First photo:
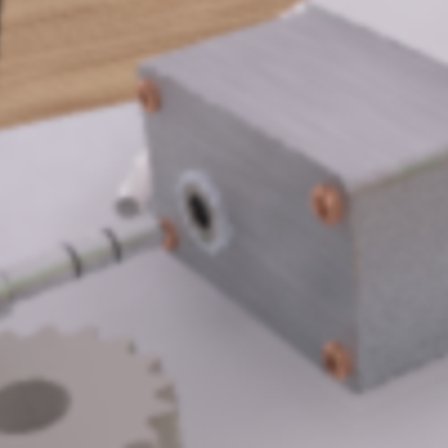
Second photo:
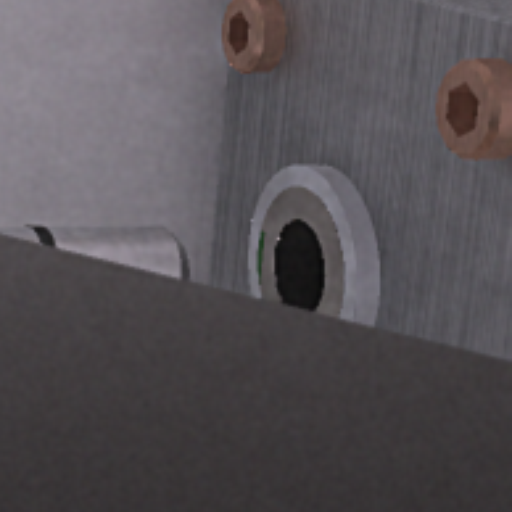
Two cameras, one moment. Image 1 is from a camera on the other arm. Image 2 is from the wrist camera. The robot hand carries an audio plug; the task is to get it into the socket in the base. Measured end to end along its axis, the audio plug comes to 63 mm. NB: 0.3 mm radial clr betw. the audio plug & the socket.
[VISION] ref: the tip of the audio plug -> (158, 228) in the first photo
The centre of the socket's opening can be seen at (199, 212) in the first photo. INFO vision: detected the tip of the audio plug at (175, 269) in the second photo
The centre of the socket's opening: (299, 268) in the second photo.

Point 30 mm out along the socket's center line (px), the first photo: (45, 271)
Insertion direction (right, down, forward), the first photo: [0.84, -0.40, 0.35]
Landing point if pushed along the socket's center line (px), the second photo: (299, 268)
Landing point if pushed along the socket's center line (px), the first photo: (199, 212)

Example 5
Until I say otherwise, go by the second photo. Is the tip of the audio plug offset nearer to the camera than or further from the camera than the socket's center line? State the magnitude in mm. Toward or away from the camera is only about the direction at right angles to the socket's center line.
0 mm
